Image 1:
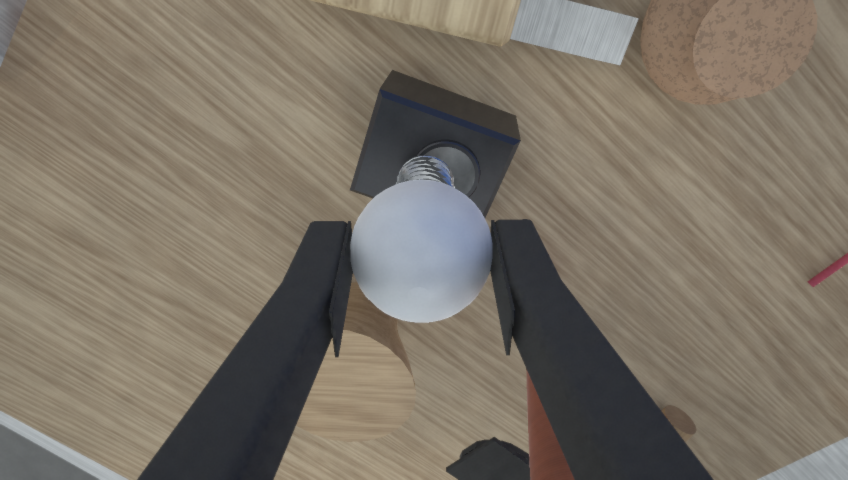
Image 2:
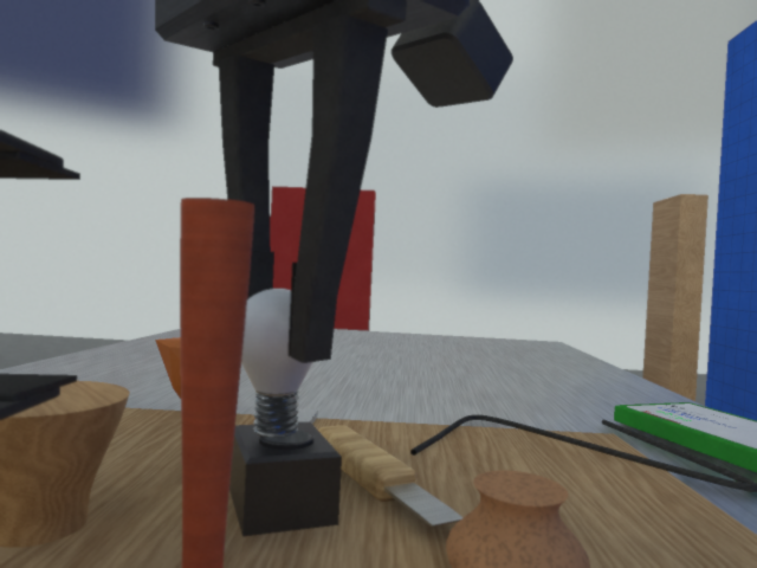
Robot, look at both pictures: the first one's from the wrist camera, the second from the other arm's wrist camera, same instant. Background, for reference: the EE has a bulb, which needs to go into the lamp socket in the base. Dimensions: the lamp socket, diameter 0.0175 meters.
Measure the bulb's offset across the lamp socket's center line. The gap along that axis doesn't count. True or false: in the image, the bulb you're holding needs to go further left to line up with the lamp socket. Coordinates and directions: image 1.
False

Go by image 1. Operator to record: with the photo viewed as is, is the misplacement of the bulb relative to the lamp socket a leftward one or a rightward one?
Leftward

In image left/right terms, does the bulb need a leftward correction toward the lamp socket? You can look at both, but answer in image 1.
No

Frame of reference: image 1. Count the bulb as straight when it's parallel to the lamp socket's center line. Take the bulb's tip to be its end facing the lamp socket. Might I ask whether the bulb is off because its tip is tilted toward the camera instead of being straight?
Yes

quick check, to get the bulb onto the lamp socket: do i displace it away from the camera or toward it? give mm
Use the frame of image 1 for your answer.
toward the camera, 2.3 mm

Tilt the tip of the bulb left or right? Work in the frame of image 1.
Right

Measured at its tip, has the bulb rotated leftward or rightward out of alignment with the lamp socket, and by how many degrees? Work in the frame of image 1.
Leftward, 4°
